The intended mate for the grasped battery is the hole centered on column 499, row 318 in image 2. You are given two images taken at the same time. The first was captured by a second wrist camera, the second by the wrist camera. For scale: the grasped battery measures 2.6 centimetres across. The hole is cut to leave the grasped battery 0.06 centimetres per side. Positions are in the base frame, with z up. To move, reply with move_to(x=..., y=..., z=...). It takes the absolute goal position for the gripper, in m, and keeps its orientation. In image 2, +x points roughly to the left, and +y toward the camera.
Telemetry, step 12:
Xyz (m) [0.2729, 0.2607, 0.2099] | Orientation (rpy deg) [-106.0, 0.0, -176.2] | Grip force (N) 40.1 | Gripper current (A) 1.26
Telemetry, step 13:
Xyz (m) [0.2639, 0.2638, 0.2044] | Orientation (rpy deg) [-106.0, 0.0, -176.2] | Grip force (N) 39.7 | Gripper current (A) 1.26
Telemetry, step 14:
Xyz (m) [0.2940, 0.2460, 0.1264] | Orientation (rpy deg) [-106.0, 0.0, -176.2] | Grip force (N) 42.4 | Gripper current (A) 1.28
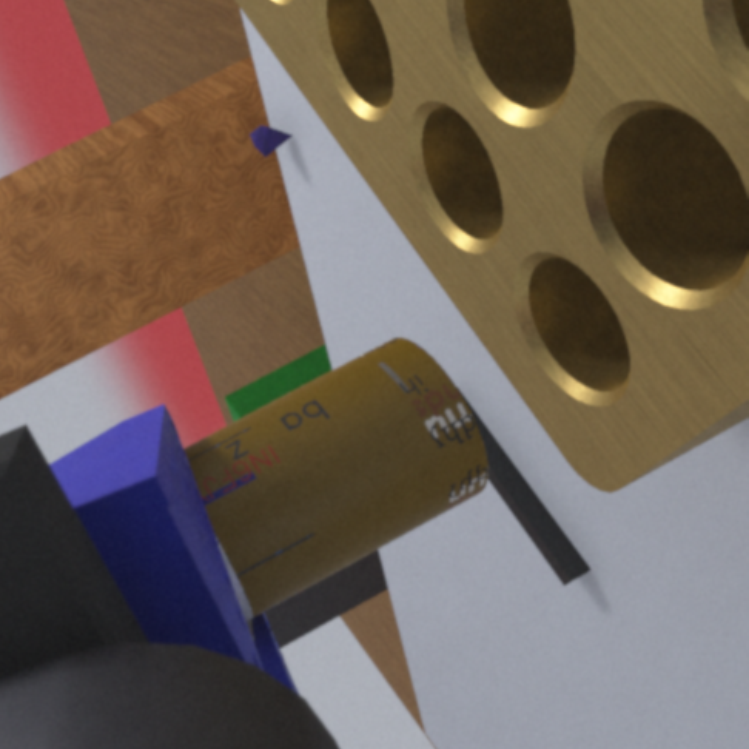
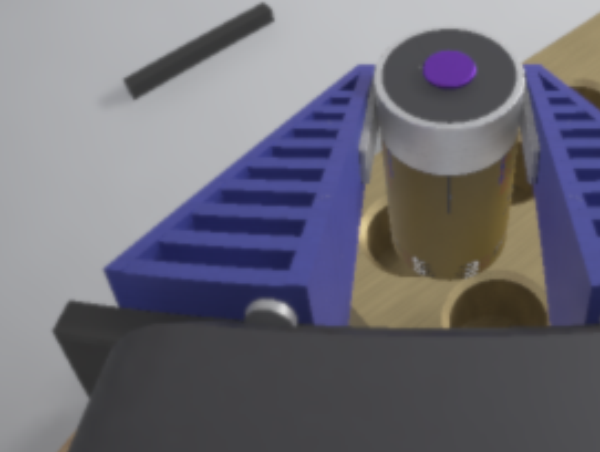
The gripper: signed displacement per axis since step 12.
[0.0211, -0.0147, -0.0835]
